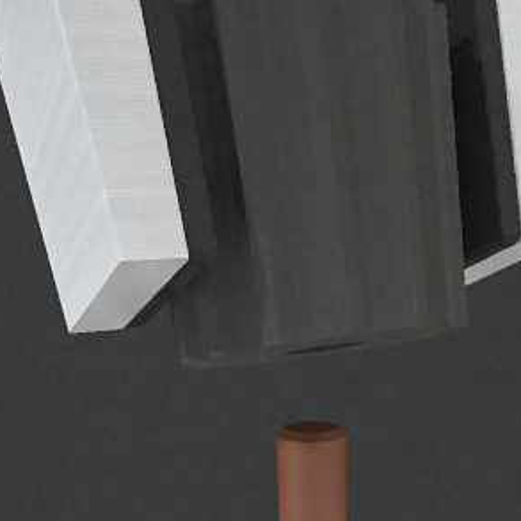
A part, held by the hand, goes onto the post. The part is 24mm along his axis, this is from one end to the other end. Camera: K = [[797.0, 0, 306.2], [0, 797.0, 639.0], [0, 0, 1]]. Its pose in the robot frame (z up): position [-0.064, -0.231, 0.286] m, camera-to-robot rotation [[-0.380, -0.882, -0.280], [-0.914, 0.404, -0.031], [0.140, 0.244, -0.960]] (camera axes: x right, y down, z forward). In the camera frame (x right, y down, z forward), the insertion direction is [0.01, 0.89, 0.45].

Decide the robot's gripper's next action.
Tilt the part's rear end 7 degrees to the right and 10 degrees nearer to the camera, pivoting on its leading end. Shift the part 1.1 mm to the left and 7.1 mm further from the camera. Then push it straight on.

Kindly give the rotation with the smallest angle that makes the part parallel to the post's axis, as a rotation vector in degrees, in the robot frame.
[-3, -11, -5]

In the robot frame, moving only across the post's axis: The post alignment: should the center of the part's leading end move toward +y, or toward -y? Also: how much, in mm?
0.5 mm -y

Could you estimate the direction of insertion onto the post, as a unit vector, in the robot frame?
[-0.92, 0.33, -0.21]

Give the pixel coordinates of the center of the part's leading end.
x=322, y=348

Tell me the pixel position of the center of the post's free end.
x=311, y=426

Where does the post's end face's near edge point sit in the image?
x=311, y=432

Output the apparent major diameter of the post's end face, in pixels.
55

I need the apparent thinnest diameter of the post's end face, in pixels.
12

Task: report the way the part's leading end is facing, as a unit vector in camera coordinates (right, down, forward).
[0.13, 0.95, 0.28]

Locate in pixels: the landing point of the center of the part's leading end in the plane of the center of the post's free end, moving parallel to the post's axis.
x=322, y=442

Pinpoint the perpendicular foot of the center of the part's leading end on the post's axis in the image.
x=310, y=340

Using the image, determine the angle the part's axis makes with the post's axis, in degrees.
12
